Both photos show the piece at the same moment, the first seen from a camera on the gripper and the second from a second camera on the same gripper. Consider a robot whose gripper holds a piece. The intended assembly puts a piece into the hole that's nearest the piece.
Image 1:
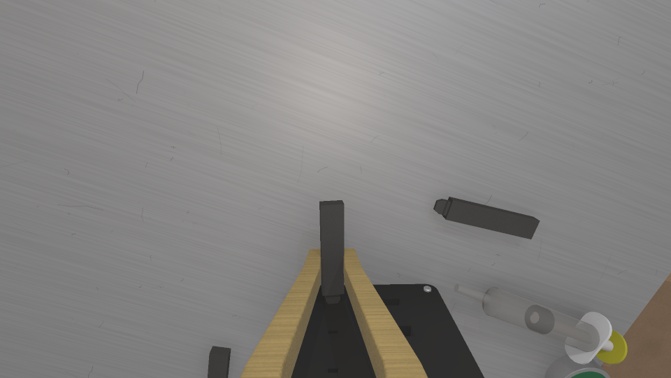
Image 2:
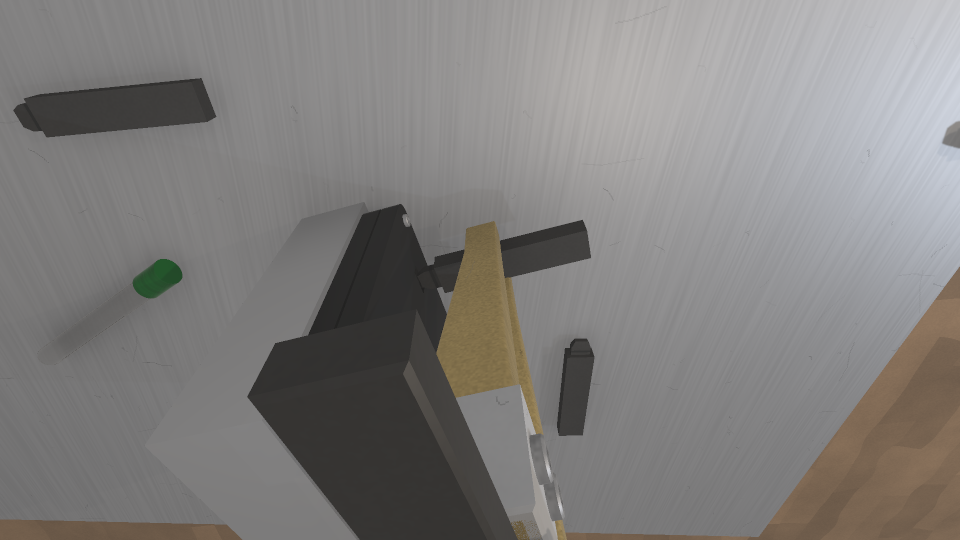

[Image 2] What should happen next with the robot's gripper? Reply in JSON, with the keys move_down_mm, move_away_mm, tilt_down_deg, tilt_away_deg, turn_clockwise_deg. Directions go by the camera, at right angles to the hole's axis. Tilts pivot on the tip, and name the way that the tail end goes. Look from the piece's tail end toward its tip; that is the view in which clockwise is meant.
{"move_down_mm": 0.0, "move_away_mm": -0.1, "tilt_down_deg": 0, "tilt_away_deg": 0, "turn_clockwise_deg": 7}
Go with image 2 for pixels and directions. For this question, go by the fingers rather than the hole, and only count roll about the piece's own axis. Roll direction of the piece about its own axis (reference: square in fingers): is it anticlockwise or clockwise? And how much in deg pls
7.1° anticlockwise
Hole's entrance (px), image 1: [332, 302]
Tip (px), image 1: [332, 302]
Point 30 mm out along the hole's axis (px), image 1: [332, 249]
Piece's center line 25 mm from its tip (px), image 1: [332, 258]
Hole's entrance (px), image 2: [419, 280]
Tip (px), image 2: [420, 279]
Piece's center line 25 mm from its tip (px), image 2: [496, 261]
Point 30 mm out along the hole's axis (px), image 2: [511, 257]
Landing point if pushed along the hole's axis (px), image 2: [419, 280]
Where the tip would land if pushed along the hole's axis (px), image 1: [332, 302]
